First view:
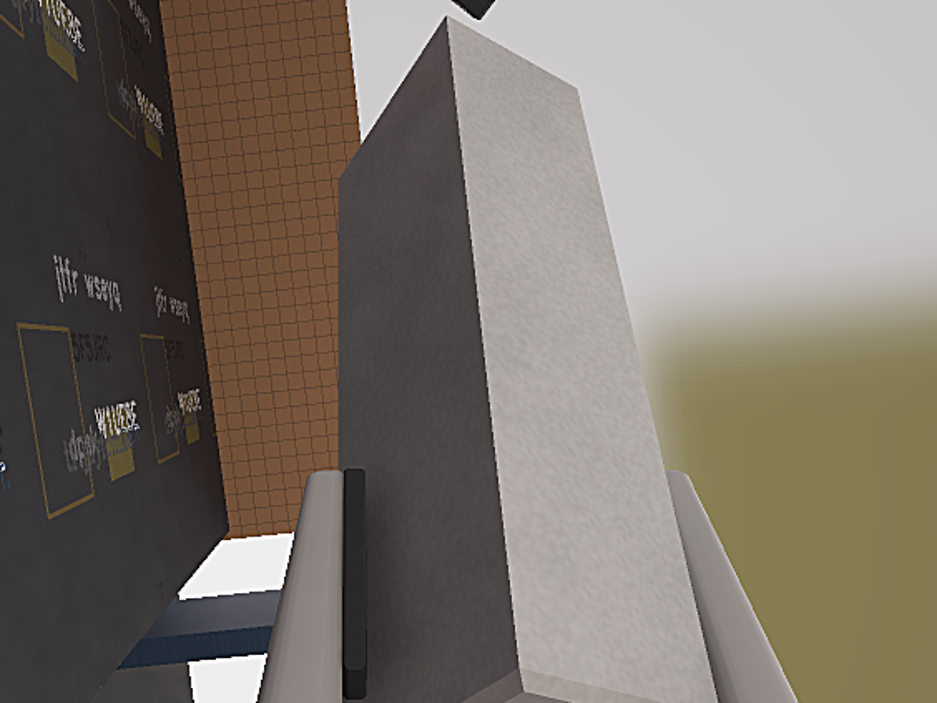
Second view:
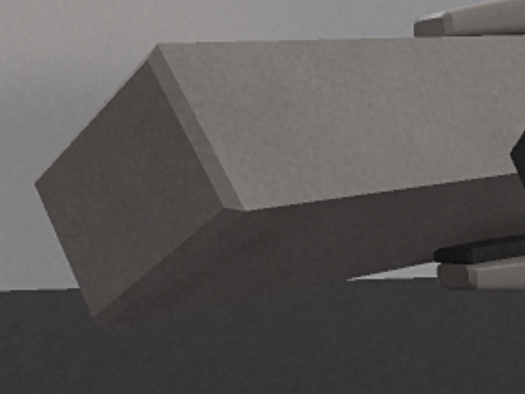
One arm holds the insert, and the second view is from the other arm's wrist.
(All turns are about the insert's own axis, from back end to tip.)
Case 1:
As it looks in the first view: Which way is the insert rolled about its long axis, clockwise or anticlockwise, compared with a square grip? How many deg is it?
29.2 degrees clockwise
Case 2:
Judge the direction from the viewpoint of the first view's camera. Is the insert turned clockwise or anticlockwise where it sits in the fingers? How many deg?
29.2 degrees clockwise
